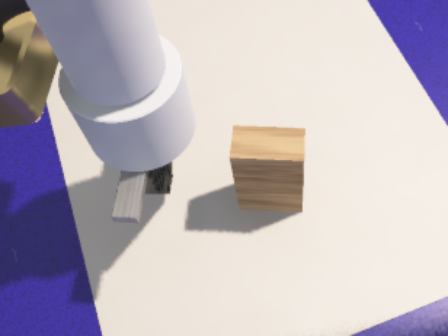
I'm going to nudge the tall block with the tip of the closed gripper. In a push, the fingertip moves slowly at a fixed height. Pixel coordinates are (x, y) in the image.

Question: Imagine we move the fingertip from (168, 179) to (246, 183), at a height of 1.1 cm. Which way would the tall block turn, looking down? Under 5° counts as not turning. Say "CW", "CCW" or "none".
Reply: none
